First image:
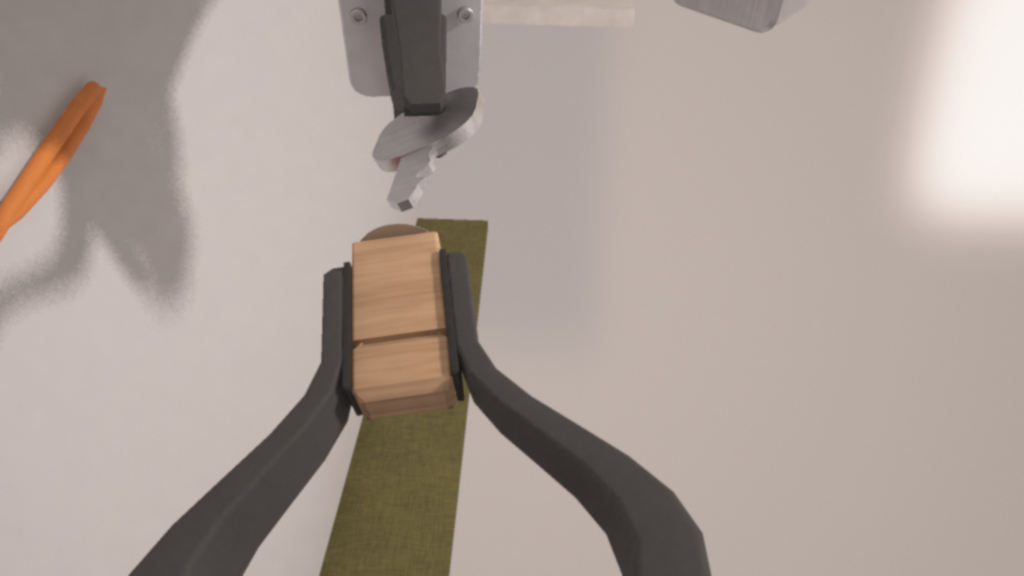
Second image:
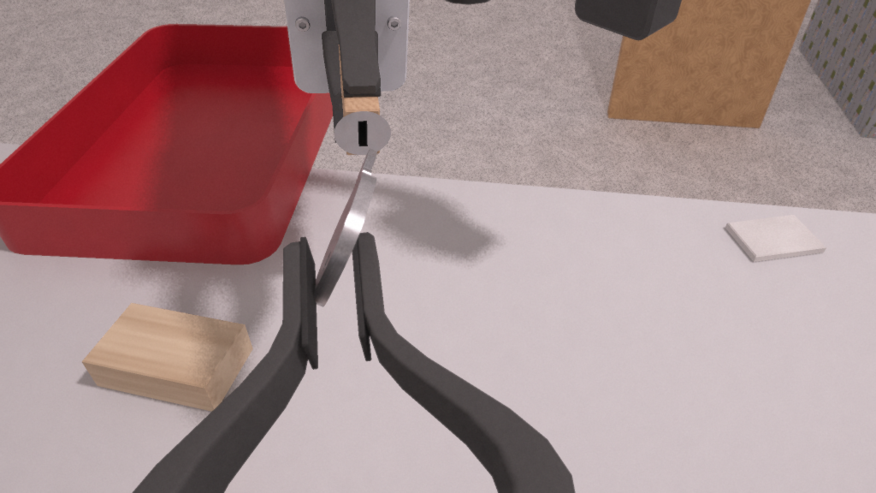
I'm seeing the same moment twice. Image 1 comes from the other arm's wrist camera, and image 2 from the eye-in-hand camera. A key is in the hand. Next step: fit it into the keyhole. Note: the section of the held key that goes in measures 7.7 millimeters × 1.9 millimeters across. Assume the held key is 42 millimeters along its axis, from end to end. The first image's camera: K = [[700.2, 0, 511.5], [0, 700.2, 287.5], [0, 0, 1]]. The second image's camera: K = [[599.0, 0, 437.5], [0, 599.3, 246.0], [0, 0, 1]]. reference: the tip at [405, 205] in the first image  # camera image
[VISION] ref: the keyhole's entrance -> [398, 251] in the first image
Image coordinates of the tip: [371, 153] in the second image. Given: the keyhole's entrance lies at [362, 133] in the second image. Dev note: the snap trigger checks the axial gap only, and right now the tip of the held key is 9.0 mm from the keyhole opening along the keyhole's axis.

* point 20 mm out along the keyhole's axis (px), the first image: [394, 169]
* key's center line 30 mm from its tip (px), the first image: [428, 129]
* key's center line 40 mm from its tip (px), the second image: [331, 272]
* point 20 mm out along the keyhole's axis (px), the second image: [369, 193]
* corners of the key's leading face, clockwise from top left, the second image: [369, 148], [377, 151], [373, 158], [366, 155]
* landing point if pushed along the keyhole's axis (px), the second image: [368, 127]
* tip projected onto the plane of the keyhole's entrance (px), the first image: [407, 244]

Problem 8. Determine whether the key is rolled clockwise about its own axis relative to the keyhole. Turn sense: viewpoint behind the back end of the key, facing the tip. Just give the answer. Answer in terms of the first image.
yes

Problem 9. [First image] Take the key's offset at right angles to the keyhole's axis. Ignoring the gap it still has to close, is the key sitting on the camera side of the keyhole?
Yes

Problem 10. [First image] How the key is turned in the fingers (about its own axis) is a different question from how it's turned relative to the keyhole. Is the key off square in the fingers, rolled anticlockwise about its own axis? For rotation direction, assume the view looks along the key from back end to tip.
no

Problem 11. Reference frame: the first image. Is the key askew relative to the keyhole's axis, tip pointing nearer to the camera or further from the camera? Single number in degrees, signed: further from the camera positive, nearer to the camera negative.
-14

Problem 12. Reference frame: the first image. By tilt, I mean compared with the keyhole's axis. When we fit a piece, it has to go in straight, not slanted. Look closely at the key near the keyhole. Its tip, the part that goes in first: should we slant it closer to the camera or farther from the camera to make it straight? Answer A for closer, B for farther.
B

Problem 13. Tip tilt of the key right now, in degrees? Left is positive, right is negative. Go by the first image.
+11°

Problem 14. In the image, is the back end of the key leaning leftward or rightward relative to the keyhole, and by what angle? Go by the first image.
Rightward, 11°
